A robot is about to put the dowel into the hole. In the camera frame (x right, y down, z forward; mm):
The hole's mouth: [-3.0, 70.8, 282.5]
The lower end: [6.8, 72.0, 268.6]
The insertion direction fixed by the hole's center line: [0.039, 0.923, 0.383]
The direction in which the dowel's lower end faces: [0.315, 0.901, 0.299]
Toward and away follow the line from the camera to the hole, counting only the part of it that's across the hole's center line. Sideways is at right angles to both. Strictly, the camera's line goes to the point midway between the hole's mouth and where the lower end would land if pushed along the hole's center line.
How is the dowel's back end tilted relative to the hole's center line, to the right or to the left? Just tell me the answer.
left

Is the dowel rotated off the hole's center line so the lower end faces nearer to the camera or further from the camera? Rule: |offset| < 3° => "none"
nearer

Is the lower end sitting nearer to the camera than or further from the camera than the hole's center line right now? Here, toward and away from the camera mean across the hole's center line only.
nearer

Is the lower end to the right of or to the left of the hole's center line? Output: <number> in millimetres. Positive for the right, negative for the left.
9.6
